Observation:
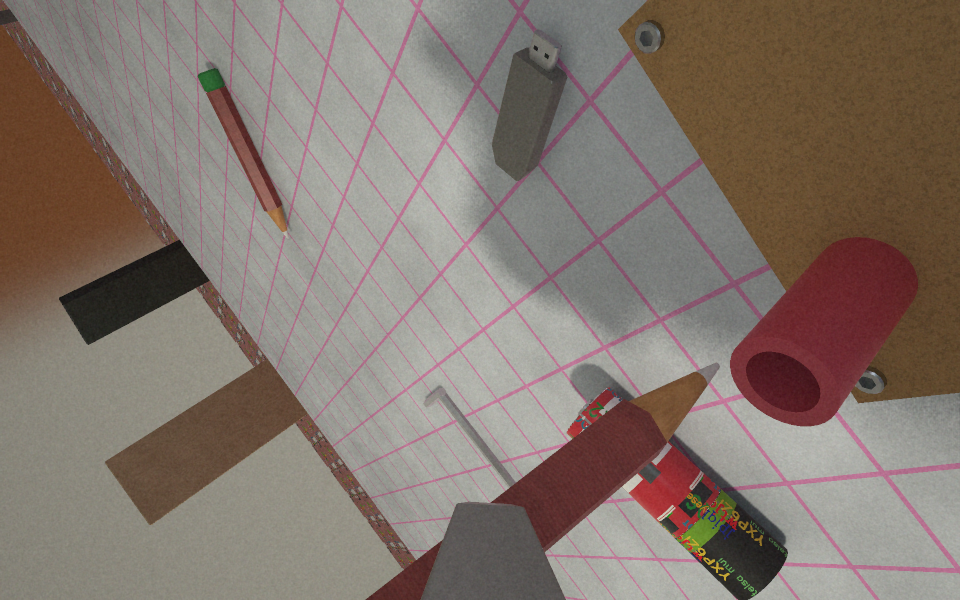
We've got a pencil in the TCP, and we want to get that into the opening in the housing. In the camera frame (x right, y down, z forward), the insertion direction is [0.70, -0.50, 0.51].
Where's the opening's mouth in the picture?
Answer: [781, 382]
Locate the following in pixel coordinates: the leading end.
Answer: [717, 365]
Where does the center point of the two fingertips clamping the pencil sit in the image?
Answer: [480, 532]
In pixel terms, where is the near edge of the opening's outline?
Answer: [800, 362]
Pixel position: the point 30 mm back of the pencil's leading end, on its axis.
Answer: [587, 471]
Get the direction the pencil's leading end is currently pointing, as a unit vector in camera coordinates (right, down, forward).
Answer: [0.79, -0.48, 0.39]
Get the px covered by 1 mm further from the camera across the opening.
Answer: 4.6
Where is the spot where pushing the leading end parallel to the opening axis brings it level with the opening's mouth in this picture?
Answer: [721, 361]
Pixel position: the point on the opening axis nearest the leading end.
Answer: [777, 386]
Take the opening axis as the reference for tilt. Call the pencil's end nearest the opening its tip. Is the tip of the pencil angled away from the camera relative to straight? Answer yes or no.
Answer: no
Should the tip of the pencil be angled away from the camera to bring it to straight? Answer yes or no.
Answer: yes
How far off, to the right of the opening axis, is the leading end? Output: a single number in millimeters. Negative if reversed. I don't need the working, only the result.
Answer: -8.9
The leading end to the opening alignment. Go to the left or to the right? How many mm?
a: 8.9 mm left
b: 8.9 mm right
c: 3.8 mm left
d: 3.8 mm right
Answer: b
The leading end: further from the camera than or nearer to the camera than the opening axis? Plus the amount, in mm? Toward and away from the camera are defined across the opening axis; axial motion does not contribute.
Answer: Further, 4.4 mm
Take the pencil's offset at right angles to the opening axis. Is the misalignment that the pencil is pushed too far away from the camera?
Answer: Yes
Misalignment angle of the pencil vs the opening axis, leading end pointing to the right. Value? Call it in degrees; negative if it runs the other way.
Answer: 7.0
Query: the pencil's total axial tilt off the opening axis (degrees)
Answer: 8.7°
